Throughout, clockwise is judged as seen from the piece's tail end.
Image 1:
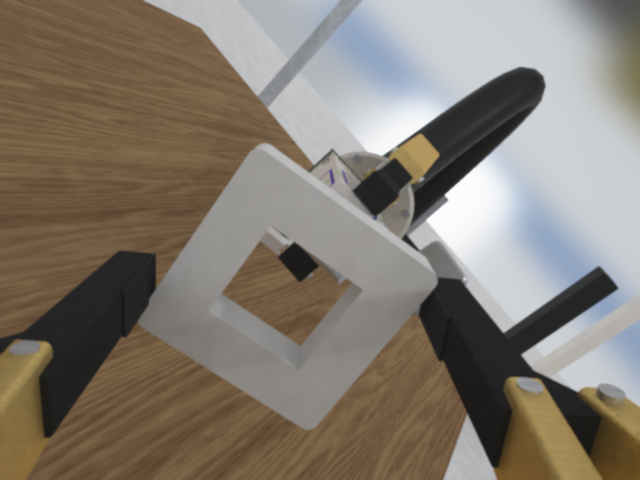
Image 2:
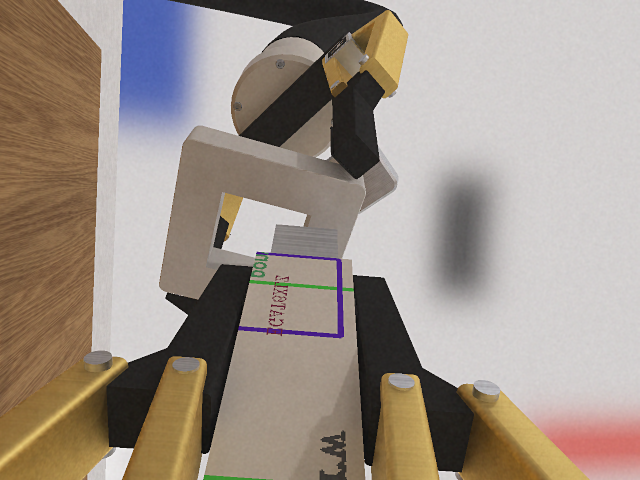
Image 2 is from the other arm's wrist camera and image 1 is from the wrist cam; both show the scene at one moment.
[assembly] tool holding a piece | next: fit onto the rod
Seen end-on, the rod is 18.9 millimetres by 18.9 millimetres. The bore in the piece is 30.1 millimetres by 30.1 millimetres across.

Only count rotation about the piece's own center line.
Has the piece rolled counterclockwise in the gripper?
no
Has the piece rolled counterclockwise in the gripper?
no
